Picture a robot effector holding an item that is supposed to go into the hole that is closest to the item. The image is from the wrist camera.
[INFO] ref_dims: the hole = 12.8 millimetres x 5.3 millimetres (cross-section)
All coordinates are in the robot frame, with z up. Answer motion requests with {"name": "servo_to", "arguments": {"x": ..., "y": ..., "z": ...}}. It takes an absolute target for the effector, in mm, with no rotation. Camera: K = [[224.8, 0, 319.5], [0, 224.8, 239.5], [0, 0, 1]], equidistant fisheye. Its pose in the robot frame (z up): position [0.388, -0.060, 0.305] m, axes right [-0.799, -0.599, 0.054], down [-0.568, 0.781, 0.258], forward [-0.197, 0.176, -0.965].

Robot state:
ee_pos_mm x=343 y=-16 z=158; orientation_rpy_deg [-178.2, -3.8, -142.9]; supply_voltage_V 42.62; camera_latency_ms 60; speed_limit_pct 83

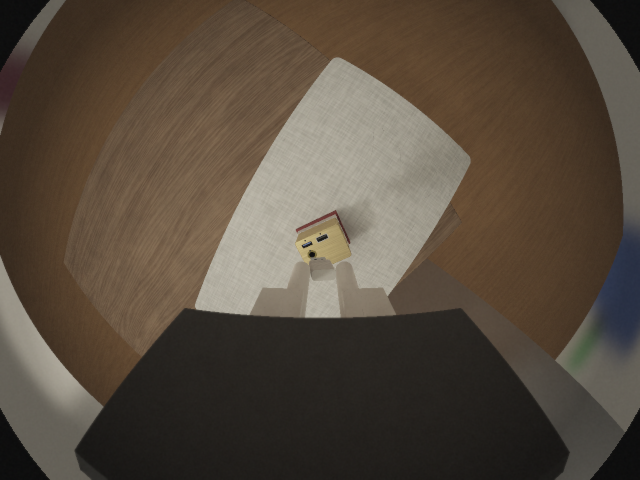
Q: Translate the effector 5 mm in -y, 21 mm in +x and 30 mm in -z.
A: {"name": "servo_to", "arguments": {"x": 364, "y": -21, "z": 128}}
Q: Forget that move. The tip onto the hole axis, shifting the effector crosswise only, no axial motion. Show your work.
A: Now at x=343 y=-16 z=158
Move by x=-4 y=-1 z=0
x: 343 - 4 = 339
y: -16 - 1 = -17
z: 158 + 0 = 158
Final answer: {"name": "servo_to", "arguments": {"x": 339, "y": -17, "z": 158}}
